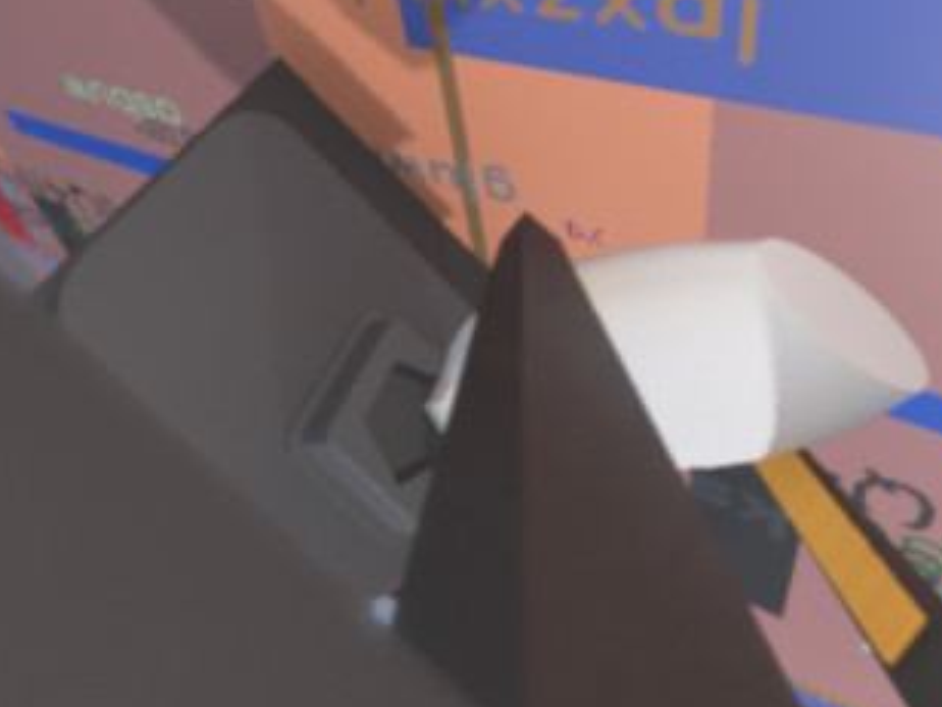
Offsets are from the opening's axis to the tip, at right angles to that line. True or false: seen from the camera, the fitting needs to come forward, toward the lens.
True

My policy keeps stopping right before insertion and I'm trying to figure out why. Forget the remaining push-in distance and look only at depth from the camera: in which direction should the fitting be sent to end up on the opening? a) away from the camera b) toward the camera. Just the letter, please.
b

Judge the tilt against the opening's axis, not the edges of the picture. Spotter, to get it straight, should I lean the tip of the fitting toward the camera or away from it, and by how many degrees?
Toward the camera, 14°

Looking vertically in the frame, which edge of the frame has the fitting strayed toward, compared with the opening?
The top edge

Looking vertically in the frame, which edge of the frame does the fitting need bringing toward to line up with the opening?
The bottom edge

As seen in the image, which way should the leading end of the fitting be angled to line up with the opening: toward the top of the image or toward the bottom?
top

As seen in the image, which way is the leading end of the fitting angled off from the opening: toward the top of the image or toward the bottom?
bottom
